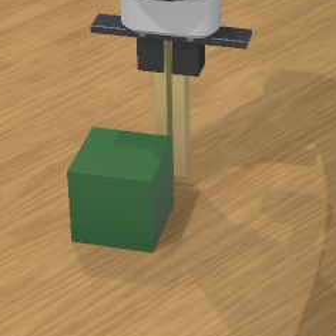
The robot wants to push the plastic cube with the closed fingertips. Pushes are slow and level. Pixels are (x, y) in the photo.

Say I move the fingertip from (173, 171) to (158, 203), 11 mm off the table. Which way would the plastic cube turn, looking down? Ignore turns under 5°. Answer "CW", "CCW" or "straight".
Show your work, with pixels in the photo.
In the photo, it goes mostly down.
The center of mass is at (122, 189). Projected to the push's height, it's at (123, 210).
The push's line passes right of the center of mass.
Pushing down, right of the center of mass, turns it clockwise.
Answer: CW
